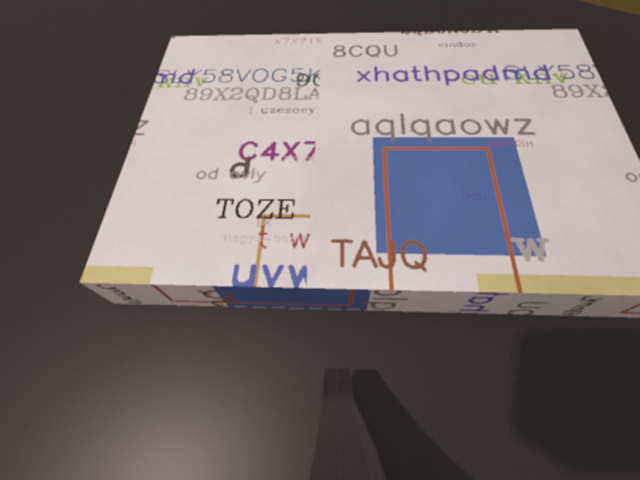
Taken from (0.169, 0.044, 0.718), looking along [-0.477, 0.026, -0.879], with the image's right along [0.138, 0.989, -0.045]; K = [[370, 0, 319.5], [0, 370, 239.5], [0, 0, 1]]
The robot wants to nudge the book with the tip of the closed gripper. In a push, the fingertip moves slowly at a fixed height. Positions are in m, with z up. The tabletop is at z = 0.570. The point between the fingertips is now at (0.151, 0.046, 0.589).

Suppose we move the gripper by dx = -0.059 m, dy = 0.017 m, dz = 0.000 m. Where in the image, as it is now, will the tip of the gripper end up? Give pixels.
(355, 220)

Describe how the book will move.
It slides along with almost no turn.
